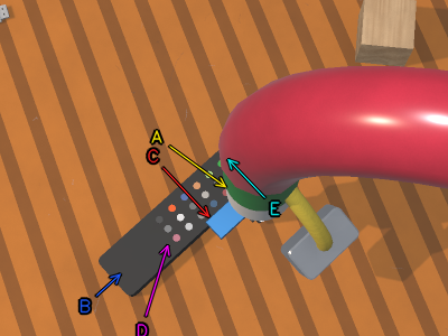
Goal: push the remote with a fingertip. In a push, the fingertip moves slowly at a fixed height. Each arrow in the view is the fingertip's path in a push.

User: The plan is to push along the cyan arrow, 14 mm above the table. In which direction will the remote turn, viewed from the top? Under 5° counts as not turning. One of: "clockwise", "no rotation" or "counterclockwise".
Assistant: counterclockwise
